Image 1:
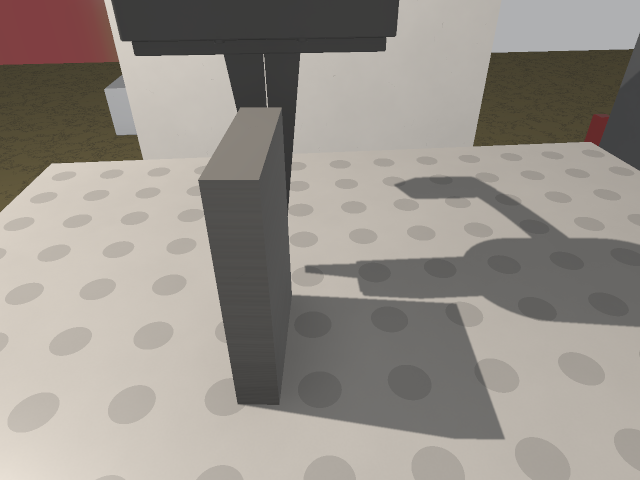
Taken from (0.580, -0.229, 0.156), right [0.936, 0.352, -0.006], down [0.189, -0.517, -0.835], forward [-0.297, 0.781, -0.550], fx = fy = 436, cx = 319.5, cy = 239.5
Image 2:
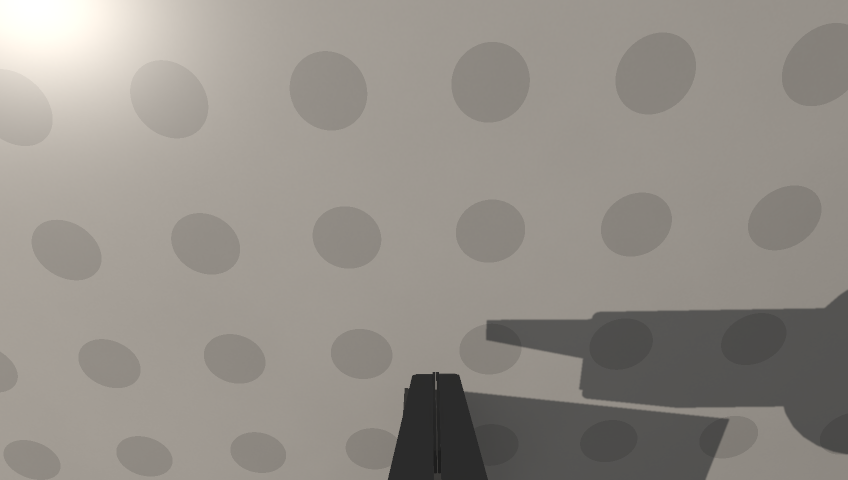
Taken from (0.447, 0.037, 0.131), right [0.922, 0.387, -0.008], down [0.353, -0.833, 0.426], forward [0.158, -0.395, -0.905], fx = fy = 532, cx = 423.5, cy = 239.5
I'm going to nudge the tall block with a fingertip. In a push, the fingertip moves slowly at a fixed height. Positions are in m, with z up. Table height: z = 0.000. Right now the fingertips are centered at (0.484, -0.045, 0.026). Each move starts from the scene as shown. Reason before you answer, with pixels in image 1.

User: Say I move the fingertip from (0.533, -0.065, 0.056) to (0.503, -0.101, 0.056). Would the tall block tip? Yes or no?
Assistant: Center of mass: (259, 255)
Path: (351, 215) to (255, 244)
The push is 0.056 m up, and the edge of the base is 0.010 m past the center of mass.
Tipping takes table friction over about 0.2, and most tables have more.
Answer: Yes

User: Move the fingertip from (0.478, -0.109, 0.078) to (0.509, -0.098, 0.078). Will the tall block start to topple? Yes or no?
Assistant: Center of mass: (259, 255)
Path: (182, 196) to (267, 197)
The push is 0.078 m up, and the edge of the base is 0.009 m past the center of mass.
Tipping takes table friction over about 0.1, and most tables have more.
Answer: Yes
